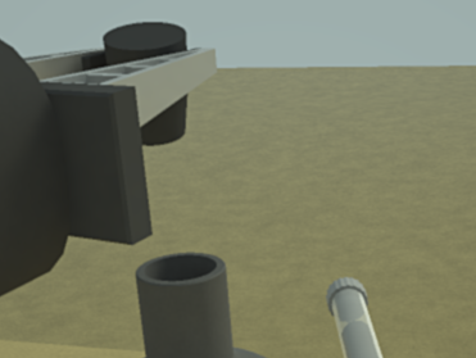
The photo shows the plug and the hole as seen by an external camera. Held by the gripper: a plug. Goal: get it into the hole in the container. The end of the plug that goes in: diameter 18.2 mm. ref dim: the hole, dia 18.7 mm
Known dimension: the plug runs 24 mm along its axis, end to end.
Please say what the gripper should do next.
Tilt the plug's upper end 11.5° to the far side, pivoting on its lower end. Shift the plug 0.26 cm right and 0.23 cm to the near side. Then push it straight in.
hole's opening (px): (180, 267)
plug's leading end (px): (155, 133)
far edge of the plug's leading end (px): (154, 121)
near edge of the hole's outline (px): (182, 280)
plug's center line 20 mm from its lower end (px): (146, 53)
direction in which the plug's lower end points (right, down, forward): [0.03, 0.83, 0.56]
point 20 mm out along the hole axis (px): (172, 192)
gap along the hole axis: 3.48 cm
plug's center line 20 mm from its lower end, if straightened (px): (146, 49)
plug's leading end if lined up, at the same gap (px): (166, 134)
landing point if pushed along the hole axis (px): (170, 265)
